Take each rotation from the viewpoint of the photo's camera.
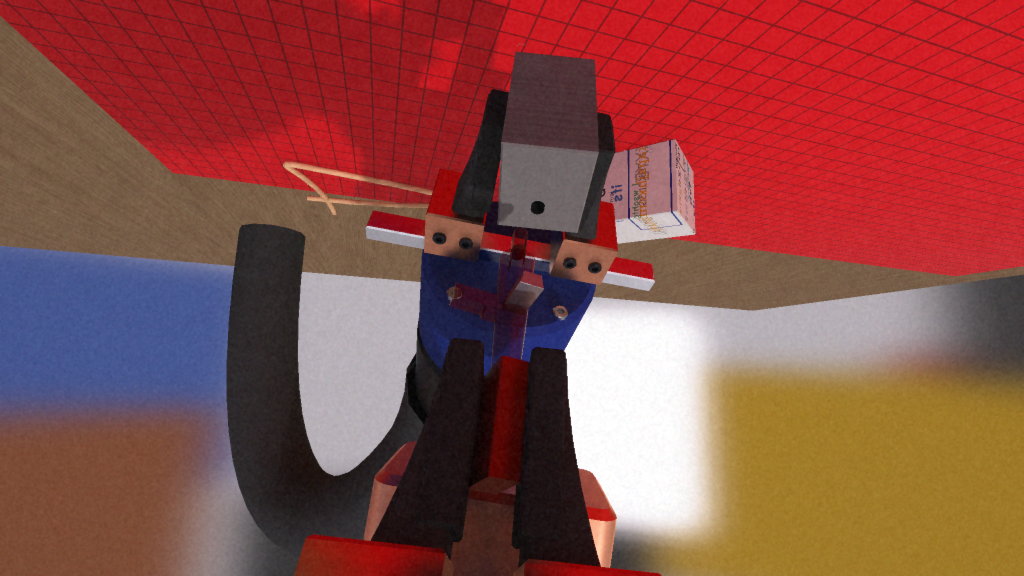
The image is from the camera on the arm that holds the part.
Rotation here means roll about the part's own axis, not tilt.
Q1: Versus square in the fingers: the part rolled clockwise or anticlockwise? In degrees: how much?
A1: clockwise, 18°

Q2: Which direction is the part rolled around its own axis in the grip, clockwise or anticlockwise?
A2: clockwise
